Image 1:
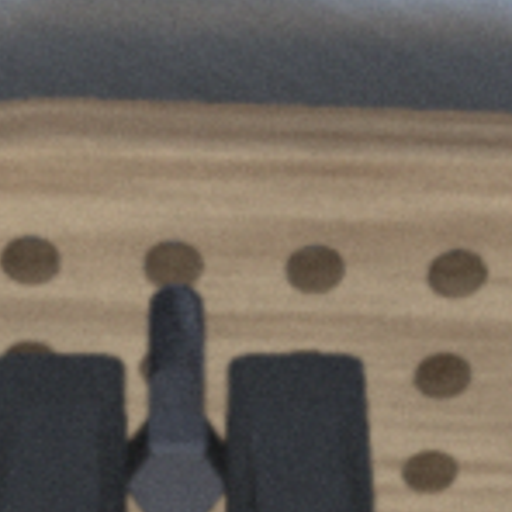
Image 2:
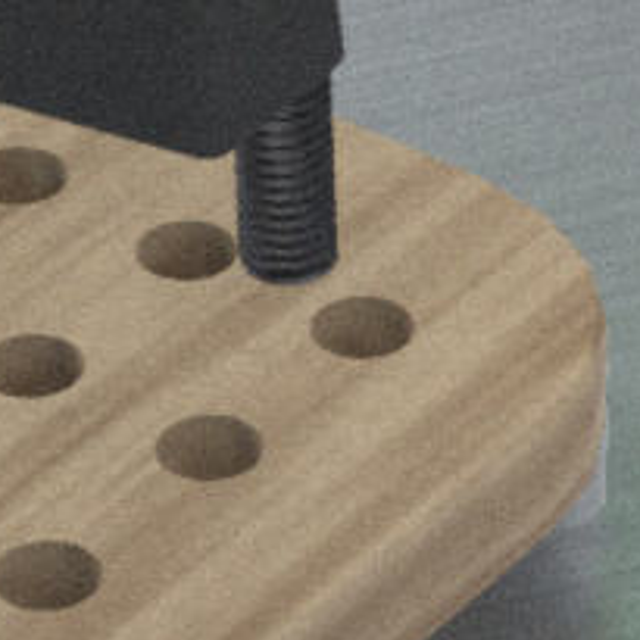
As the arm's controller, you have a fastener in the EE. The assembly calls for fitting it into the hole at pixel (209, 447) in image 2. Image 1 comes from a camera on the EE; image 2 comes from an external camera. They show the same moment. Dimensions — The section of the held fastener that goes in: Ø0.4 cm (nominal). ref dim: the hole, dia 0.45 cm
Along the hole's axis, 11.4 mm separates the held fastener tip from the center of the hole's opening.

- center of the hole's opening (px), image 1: [173, 265]
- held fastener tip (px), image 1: [176, 304]
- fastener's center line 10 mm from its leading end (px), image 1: [176, 394]
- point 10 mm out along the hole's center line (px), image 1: [172, 347]
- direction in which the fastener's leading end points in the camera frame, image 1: [0.00, -0.65, 0.76]
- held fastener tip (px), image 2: [288, 259]
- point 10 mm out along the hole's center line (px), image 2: [197, 246]
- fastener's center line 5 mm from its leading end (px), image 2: [283, 152]
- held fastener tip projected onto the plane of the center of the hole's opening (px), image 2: [298, 489]
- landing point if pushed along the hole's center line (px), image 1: [176, 212]
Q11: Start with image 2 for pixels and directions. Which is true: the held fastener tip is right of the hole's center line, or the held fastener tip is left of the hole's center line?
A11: right
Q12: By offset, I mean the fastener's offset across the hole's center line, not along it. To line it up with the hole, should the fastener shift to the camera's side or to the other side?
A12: the other side
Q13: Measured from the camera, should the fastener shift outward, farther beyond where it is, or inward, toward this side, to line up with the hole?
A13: Outward
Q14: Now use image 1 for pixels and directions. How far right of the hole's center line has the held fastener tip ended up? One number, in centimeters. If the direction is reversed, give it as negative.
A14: 0.0
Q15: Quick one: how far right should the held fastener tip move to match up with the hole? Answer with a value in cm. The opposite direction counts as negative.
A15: 0.0
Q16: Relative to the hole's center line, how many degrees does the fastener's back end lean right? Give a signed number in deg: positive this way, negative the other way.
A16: 0.0
